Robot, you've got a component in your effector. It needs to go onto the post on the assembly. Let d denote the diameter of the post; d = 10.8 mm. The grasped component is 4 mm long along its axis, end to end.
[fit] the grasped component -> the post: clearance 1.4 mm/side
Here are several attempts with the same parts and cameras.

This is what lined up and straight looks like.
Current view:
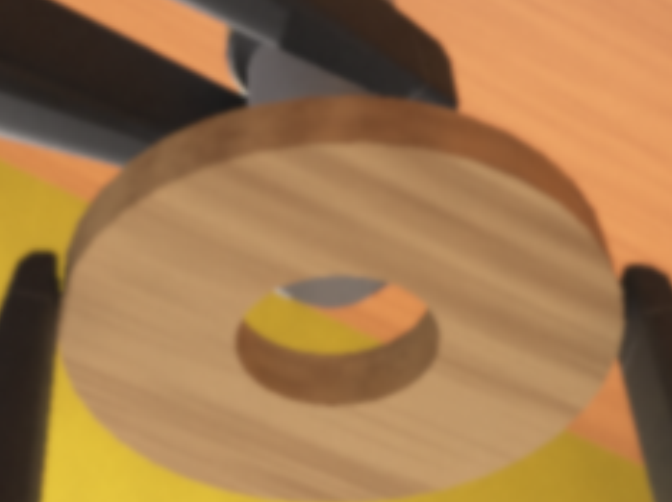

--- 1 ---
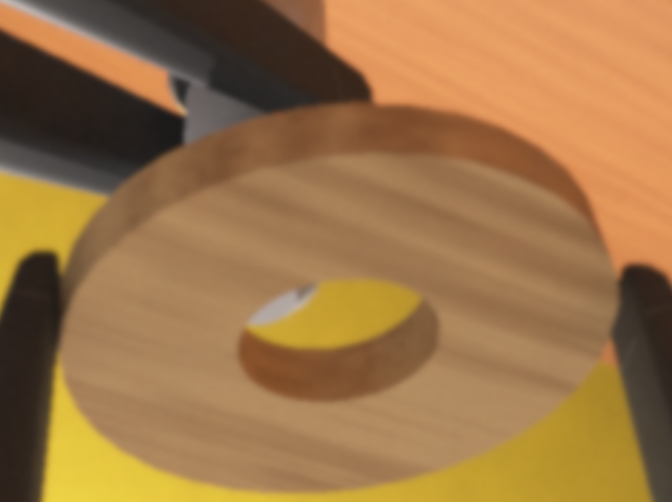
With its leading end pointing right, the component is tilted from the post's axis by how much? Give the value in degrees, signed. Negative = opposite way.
-6

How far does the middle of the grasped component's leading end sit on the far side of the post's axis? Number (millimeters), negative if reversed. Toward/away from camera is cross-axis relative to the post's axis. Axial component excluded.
-10.2

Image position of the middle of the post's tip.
(249, 297)

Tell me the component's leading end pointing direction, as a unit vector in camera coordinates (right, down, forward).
[-0.06, -0.62, 0.78]

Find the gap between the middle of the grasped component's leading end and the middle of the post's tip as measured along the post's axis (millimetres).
6.8

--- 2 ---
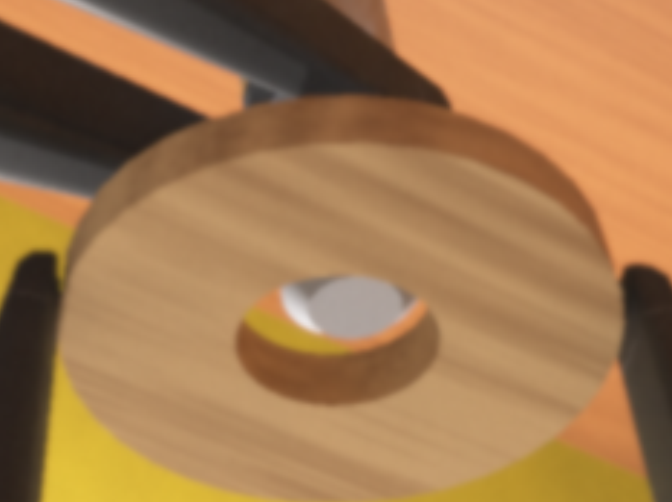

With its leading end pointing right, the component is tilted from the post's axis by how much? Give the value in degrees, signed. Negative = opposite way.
3

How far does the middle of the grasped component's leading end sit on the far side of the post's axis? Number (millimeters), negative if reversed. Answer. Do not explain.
-10.1

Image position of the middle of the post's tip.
(354, 308)

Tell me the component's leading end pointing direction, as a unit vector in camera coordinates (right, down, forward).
[0.03, -0.59, 0.81]

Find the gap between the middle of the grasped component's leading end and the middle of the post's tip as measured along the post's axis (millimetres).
6.4

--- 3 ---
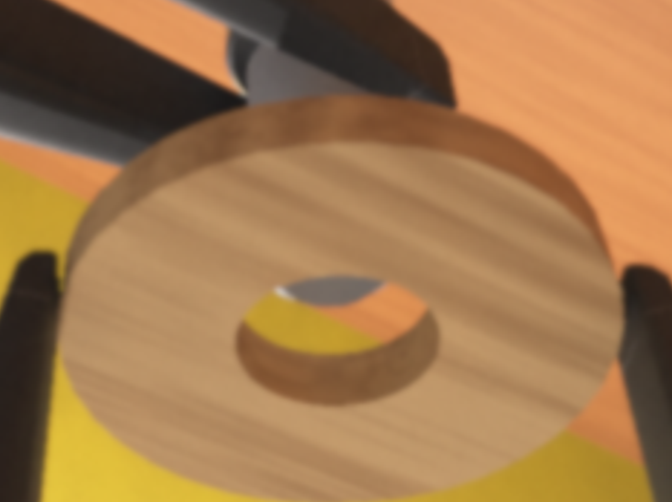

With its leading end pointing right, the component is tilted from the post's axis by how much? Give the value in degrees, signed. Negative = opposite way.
0

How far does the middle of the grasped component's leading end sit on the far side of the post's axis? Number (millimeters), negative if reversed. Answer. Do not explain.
-0.4

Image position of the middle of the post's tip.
(330, 274)

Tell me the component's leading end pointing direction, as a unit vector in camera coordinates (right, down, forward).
[0.02, -0.59, 0.81]

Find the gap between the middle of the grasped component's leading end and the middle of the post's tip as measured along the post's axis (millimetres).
1.8

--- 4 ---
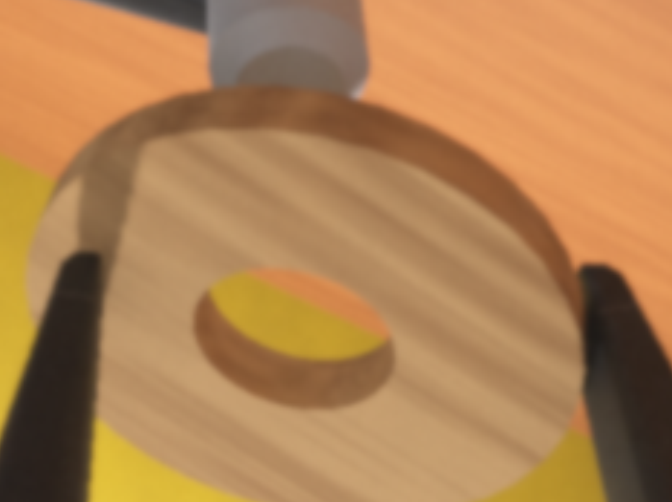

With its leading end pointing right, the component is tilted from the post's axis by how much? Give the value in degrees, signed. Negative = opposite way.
12

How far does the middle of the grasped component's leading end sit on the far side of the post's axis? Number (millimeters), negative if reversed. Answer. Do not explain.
14.2

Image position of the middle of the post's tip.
(290, 87)

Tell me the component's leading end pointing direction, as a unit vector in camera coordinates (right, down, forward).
[0.24, -0.55, 0.80]

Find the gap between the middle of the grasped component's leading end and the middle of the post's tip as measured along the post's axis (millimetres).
5.0

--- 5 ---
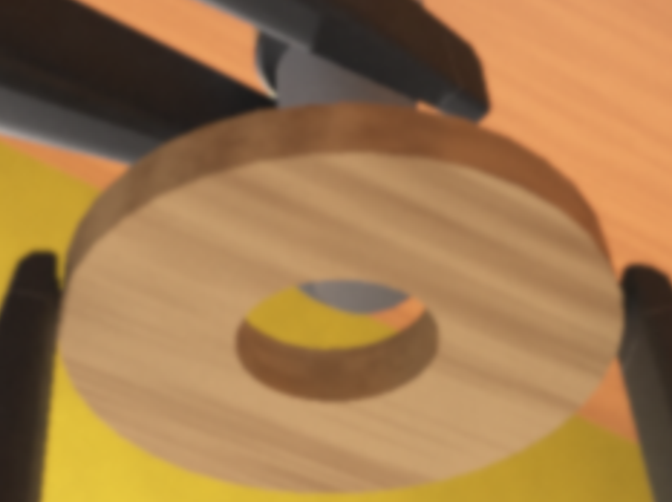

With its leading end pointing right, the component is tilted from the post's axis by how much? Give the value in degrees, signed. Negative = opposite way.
0

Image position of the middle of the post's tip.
(365, 281)

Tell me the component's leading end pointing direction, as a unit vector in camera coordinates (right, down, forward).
[0.02, -0.62, 0.78]

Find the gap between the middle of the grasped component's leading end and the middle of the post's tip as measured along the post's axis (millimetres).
0.7
